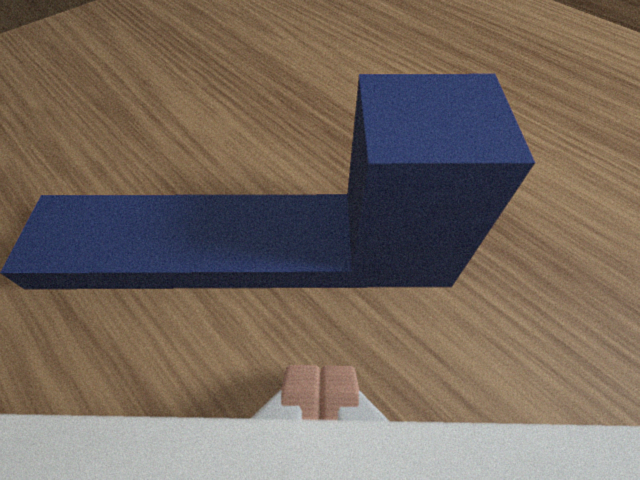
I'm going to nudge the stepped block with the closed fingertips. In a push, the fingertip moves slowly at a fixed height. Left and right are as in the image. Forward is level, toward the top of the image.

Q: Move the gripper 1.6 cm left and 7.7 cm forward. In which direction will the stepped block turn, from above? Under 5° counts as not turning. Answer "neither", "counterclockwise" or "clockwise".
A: clockwise

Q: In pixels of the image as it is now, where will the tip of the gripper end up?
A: (281, 193)

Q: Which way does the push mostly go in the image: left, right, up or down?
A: up

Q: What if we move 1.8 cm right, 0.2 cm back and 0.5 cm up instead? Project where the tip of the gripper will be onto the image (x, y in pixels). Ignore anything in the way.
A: (382, 385)

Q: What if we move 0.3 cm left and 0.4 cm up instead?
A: (308, 378)

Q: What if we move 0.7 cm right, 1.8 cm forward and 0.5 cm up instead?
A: (341, 321)

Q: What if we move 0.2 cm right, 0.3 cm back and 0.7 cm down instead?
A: (326, 399)
